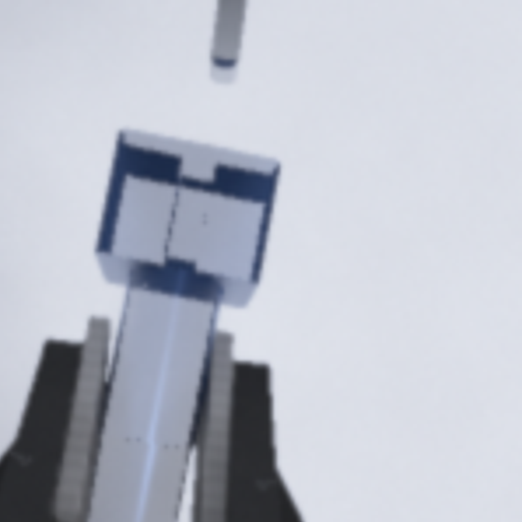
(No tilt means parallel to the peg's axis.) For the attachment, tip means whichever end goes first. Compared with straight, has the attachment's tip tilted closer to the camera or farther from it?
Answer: Farther from the camera.
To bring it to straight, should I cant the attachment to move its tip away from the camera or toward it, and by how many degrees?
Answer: Tip toward the camera, 4°
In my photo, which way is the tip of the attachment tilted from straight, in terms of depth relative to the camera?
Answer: Away from the camera
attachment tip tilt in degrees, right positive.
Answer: 3
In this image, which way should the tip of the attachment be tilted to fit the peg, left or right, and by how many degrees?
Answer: Left, 3 degrees
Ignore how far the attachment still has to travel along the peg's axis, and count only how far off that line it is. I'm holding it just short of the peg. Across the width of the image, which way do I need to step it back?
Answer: To the right.
